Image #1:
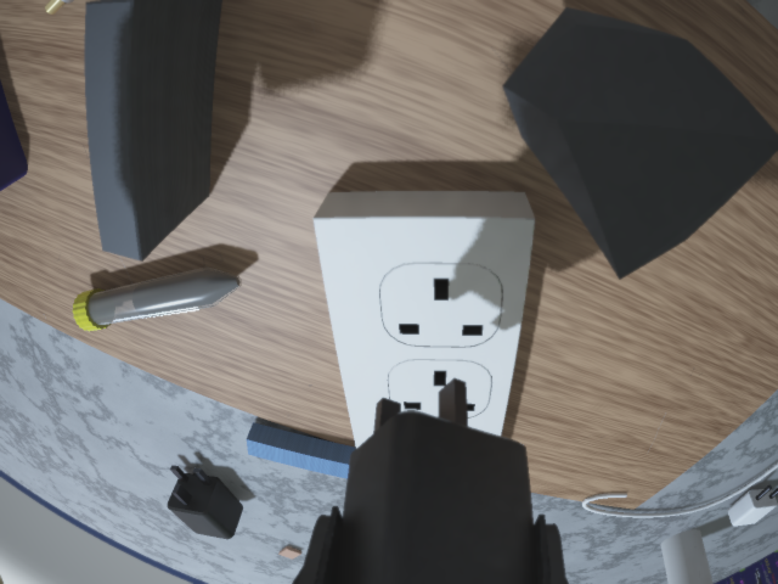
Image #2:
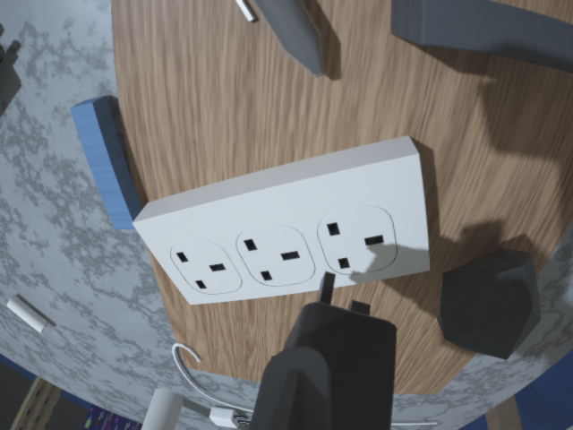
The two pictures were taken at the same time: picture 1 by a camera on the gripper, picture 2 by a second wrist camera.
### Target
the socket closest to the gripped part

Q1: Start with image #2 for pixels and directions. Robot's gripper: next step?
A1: Swing the gripped part's back end 7° to the right and 3° toward the viewer, pivoting on its tip. Roll it 32° anticlockwise, as seen from its back end. Move the gripped part 8.0 mm to the right and 1.3 mm toward the viewer. Then guide it straight in.
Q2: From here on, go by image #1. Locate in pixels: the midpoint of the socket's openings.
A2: x=441, y=308
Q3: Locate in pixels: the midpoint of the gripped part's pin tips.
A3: x=437, y=398
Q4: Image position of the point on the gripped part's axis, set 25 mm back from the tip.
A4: x=437, y=477
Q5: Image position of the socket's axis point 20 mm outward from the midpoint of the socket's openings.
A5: x=439, y=349
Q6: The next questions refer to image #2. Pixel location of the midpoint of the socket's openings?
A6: x=358, y=243
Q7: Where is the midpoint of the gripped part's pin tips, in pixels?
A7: x=342, y=299
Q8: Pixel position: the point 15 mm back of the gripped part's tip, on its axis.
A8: x=337, y=331
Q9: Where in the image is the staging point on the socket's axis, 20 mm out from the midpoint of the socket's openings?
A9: x=361, y=273
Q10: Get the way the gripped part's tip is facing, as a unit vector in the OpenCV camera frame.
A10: [0.22, -0.63, 0.74]
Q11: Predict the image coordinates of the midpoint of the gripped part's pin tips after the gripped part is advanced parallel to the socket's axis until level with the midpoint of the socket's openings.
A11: x=341, y=246
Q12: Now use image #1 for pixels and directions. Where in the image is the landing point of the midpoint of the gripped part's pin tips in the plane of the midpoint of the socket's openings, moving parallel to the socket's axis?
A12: x=440, y=326
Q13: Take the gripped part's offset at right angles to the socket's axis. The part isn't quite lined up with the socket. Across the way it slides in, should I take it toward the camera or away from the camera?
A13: toward
